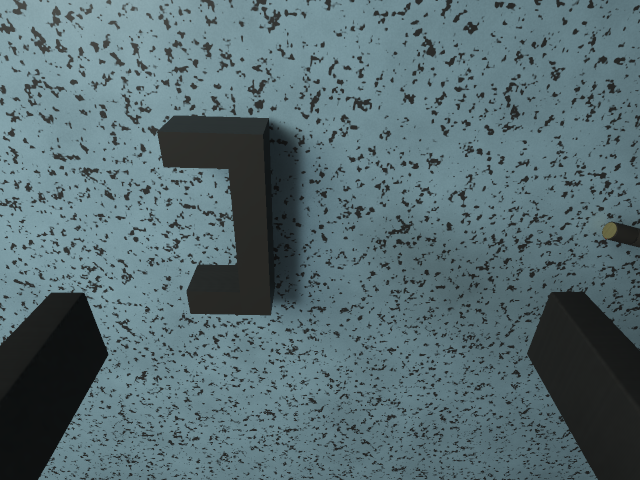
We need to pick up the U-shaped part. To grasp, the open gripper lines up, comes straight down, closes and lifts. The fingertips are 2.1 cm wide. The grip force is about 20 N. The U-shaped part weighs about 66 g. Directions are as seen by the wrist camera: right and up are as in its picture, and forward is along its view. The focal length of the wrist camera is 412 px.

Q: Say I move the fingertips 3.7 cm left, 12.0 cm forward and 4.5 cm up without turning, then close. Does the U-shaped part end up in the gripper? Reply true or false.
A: true
